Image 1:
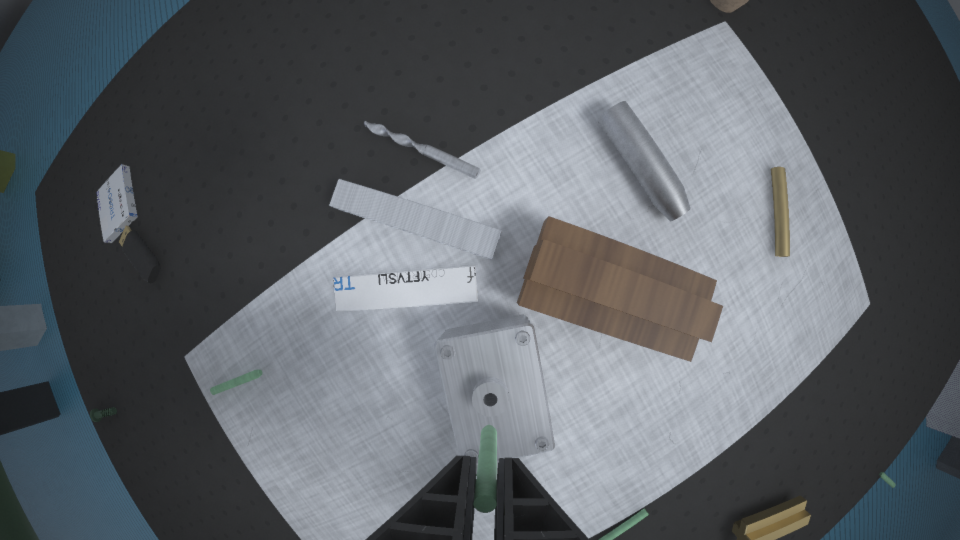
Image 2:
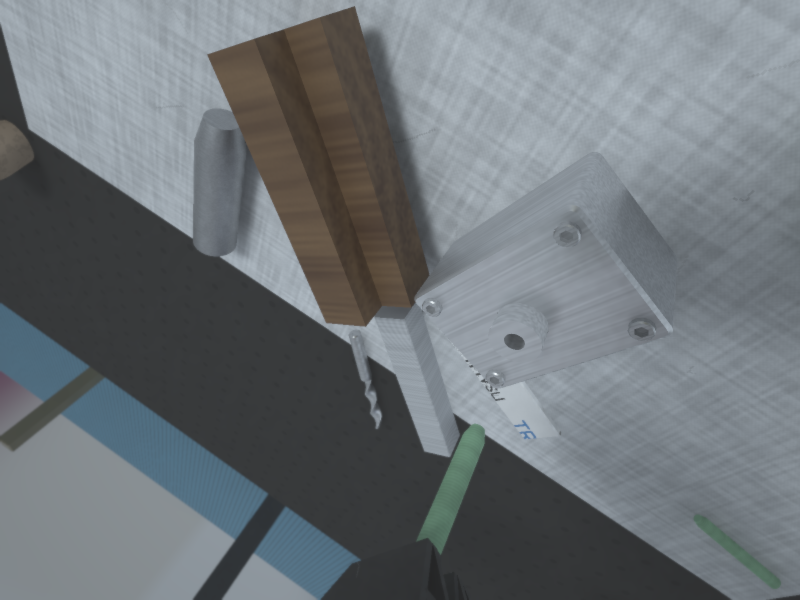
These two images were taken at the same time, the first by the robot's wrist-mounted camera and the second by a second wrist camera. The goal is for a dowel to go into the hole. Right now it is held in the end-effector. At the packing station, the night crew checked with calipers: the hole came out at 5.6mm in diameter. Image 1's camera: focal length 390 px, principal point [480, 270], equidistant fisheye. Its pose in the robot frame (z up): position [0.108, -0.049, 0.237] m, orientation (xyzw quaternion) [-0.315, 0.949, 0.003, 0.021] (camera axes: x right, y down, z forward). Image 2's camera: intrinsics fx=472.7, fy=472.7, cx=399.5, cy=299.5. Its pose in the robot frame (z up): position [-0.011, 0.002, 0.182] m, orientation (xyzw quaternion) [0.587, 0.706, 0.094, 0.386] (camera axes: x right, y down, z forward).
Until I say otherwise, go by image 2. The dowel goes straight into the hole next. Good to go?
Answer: Yes. It's lined up and straight, so slide it straight in.
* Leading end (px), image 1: [489, 429]
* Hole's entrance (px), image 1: [490, 399]
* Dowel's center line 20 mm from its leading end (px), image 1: [487, 457]
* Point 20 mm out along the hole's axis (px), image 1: [489, 417]
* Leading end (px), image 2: [477, 428]
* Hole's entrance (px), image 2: [514, 341]
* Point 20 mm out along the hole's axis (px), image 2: [491, 396]
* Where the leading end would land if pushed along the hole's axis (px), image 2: [514, 341]
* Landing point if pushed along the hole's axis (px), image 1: [490, 399]
